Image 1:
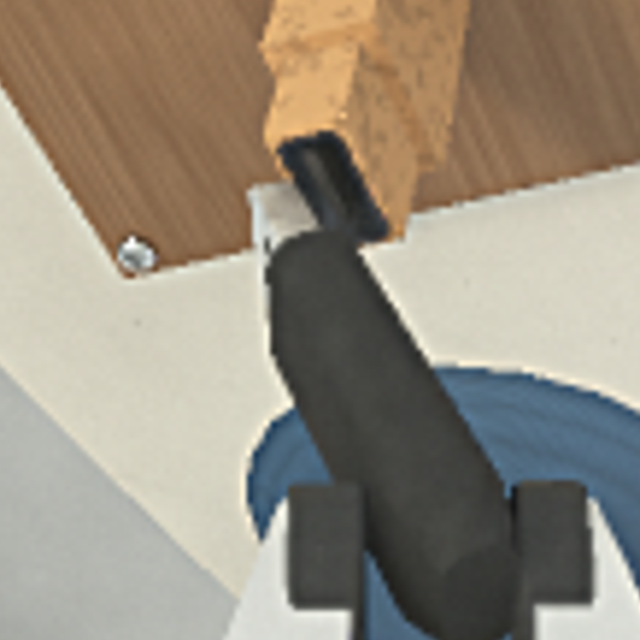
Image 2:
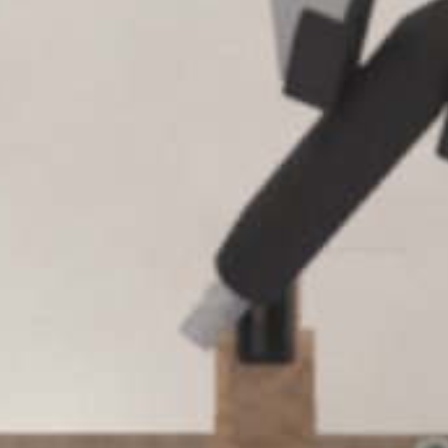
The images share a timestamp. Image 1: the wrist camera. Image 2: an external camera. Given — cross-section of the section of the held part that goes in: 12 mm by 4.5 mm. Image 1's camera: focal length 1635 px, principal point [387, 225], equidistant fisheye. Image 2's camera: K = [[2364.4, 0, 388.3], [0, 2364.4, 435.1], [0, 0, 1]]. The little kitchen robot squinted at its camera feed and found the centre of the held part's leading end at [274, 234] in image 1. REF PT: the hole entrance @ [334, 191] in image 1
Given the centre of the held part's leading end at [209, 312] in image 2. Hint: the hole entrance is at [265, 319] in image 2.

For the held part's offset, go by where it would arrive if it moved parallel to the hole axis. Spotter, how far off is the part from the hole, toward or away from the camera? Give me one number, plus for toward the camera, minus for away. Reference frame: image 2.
+1.3 mm

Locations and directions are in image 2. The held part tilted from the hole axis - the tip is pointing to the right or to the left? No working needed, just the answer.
left

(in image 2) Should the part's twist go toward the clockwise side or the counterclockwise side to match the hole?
counterclockwise

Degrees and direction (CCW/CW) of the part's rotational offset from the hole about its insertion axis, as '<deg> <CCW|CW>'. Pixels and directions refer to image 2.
22 CW

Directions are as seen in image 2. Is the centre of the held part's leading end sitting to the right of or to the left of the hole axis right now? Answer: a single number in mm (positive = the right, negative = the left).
-6.7

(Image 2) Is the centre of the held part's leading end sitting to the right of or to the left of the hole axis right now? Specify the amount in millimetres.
left, 6.7 mm

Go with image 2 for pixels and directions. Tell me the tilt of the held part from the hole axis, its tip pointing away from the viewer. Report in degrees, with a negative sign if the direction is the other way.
3

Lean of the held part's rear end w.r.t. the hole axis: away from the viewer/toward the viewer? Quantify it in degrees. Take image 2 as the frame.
toward, 3 deg
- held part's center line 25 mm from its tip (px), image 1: [357, 382]
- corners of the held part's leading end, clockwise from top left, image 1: [249, 186], [293, 177], [299, 279], [257, 289]
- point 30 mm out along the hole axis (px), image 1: [281, 421]
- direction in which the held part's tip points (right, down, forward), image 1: [-0.34, -0.51, 0.79]
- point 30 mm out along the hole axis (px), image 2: [267, 140]
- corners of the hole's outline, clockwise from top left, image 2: [244, 280], [287, 280], [288, 360], [243, 360]
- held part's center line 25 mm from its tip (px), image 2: [315, 189]
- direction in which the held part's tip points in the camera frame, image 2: [-0.52, 0.51, 0.68]
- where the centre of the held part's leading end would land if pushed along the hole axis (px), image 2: [210, 328]
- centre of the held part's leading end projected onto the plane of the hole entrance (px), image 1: [279, 215]

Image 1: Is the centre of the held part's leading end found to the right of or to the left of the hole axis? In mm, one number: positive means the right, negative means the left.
-4.7

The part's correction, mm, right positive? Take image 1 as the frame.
4.7 mm
